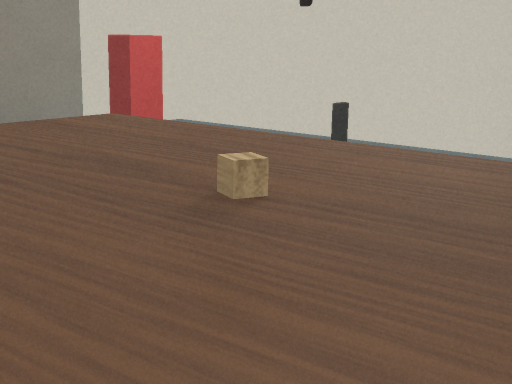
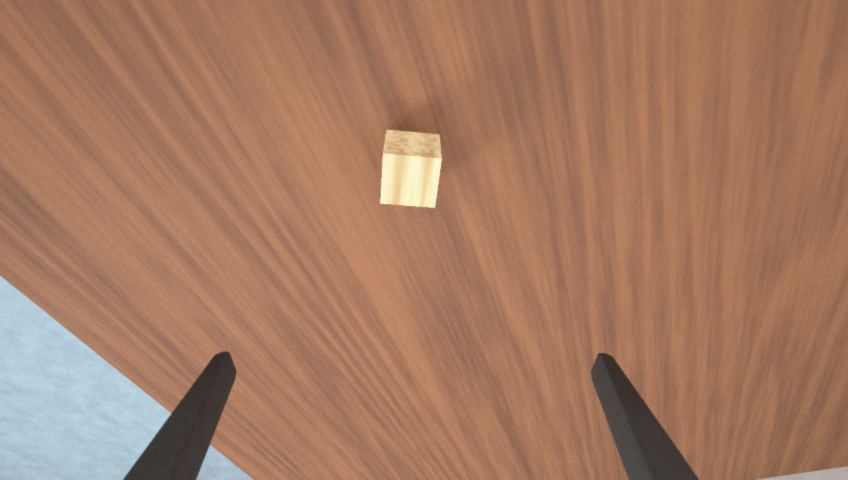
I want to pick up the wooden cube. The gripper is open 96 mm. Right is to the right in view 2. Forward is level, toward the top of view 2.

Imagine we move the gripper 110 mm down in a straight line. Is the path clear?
Yes
